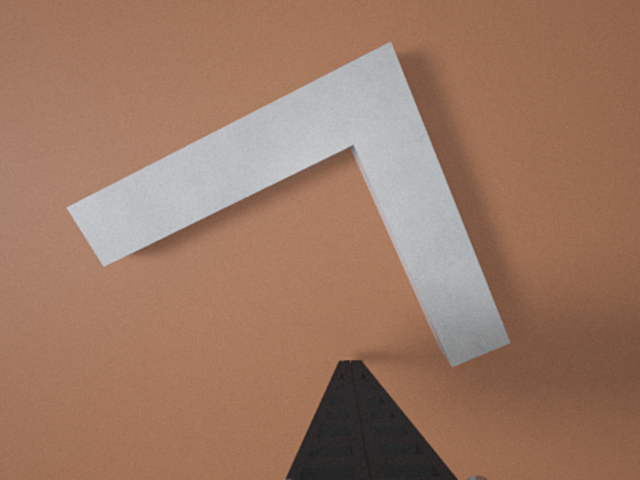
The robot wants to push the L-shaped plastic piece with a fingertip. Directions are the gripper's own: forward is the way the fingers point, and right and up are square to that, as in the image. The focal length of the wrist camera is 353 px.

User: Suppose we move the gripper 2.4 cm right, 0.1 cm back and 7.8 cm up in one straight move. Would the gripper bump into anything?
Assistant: Yes

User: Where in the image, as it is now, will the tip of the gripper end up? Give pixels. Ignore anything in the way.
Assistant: [421, 152]
